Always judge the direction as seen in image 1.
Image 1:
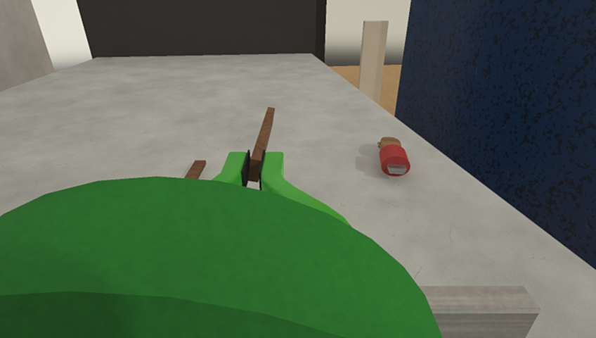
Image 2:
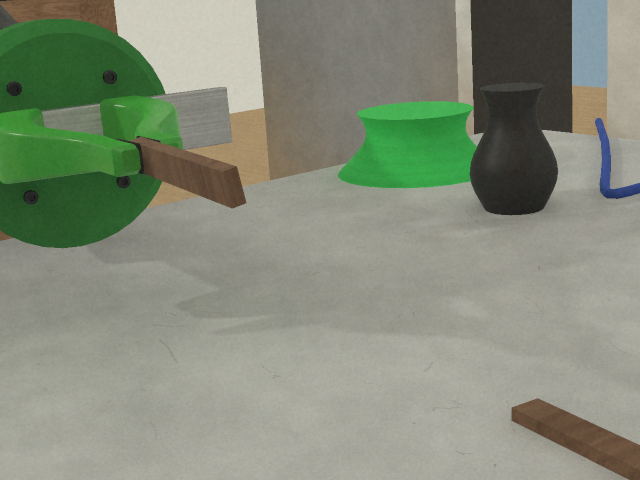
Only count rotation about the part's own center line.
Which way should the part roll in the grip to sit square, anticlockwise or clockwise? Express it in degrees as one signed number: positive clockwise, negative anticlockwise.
-10

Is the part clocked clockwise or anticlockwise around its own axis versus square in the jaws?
Clockwise
